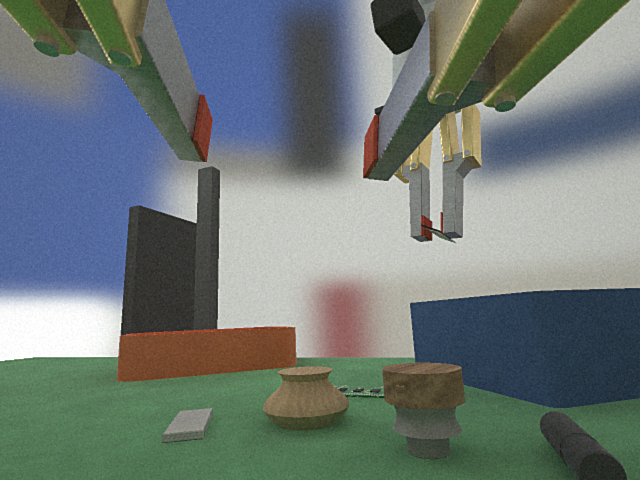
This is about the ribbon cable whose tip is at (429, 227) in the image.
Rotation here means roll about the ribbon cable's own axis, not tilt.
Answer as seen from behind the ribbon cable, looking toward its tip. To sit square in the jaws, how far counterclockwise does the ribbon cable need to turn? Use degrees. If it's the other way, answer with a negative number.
-25
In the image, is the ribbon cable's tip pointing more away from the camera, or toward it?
Toward
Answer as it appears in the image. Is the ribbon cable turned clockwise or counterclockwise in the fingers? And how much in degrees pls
Clockwise, 25 degrees
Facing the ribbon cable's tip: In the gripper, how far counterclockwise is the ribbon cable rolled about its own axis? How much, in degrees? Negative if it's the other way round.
-25
